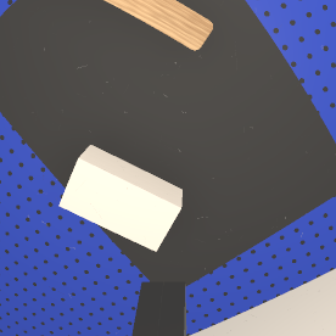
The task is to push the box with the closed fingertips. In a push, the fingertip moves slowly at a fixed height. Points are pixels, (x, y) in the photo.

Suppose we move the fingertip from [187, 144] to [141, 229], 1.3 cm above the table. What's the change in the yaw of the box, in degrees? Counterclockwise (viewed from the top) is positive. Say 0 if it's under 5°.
-51

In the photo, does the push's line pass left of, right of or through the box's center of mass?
Right of it

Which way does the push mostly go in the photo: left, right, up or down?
down
